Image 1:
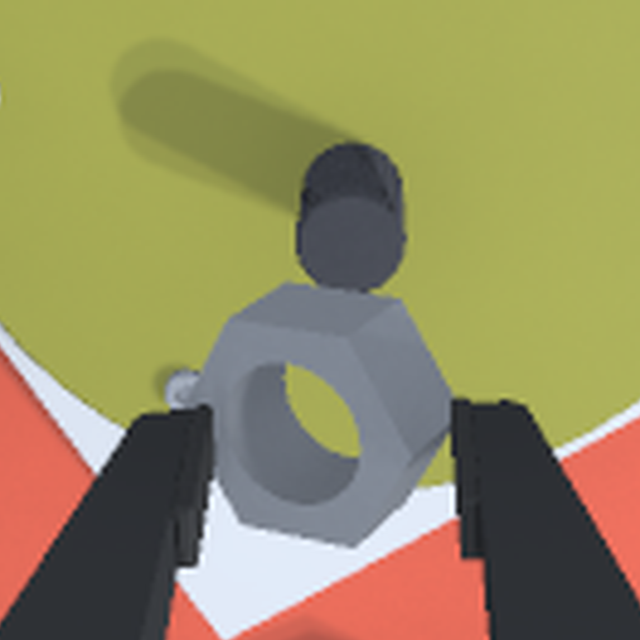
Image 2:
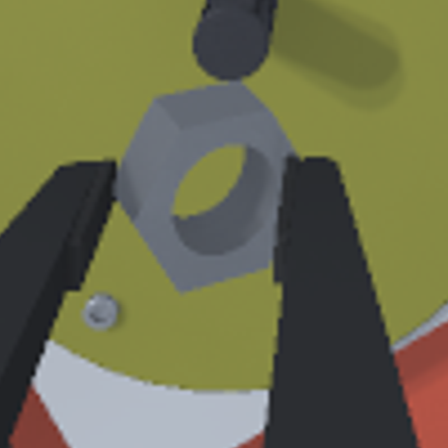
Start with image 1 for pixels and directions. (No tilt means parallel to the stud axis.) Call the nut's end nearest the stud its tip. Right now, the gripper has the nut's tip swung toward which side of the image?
Right

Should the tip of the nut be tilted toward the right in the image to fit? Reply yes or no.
no
